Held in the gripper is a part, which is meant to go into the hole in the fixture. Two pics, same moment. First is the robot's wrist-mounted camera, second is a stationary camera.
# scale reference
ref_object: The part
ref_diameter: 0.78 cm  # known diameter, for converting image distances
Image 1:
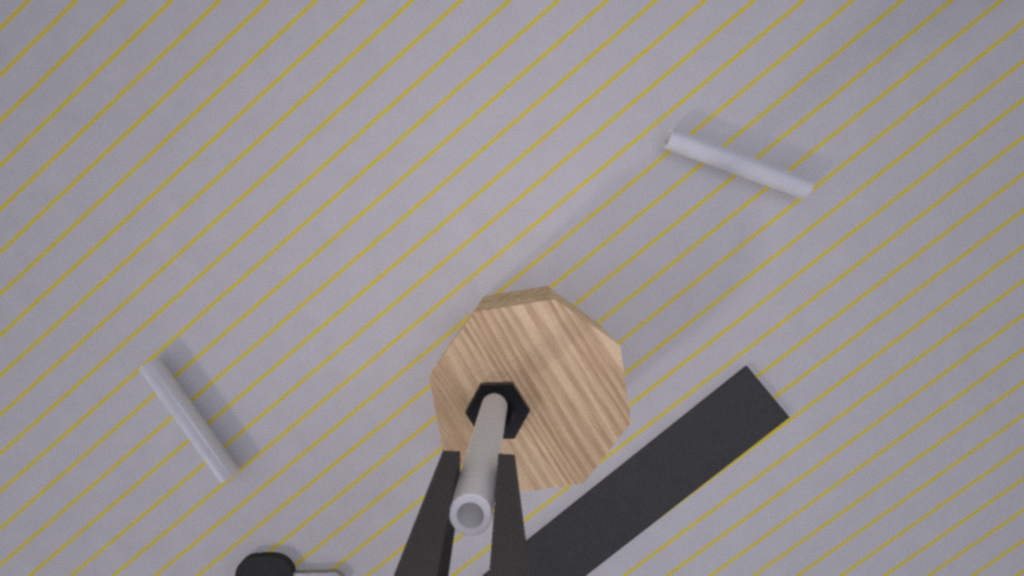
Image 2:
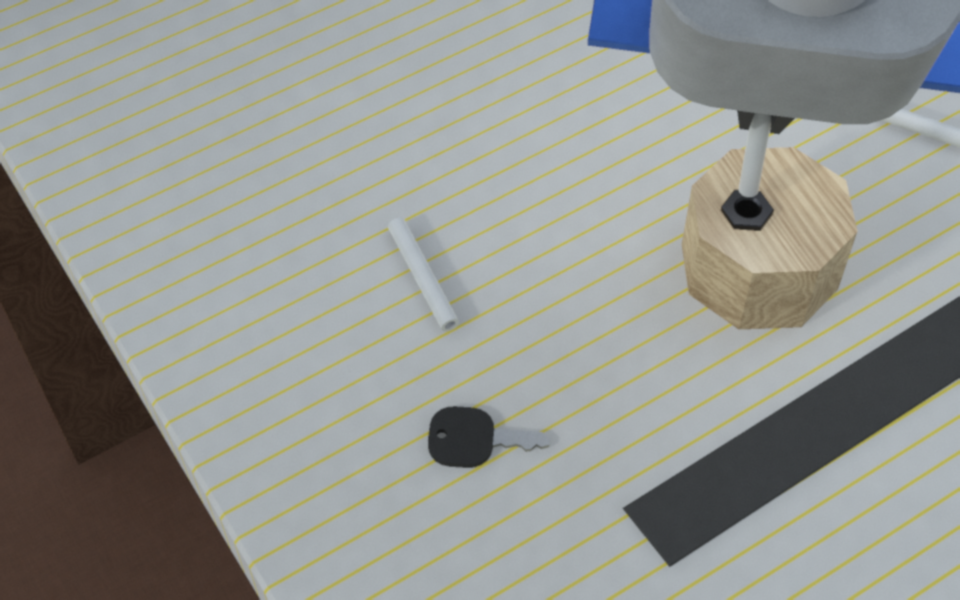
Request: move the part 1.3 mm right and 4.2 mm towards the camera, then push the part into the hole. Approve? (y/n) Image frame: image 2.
Yes. It's already straight, so go ahead.
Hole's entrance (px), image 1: [497, 412]
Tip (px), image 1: [494, 406]
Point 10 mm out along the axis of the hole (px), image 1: [495, 425]
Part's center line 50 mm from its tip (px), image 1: [475, 494]
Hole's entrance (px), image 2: [748, 207]
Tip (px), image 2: [748, 189]
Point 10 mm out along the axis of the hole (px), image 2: [751, 191]
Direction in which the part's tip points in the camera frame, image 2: [0.03, 0.60, 0.80]
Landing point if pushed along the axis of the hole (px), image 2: [746, 198]
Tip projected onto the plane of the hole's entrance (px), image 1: [495, 399]
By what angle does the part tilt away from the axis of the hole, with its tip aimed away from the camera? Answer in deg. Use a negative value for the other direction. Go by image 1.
2
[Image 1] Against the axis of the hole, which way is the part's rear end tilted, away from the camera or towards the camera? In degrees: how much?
Towards, 2°
